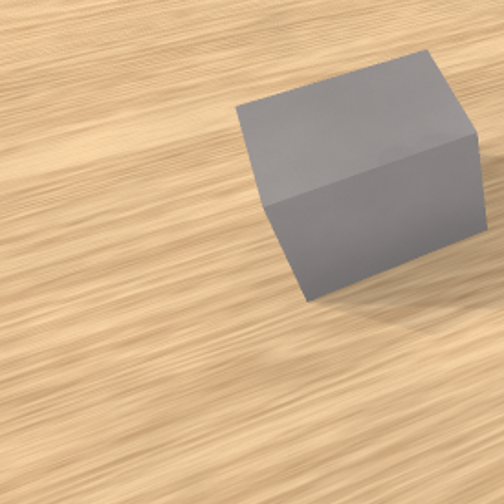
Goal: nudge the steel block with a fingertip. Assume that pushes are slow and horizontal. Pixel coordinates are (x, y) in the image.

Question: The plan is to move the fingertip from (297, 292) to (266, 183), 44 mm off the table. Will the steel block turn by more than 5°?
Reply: Yes
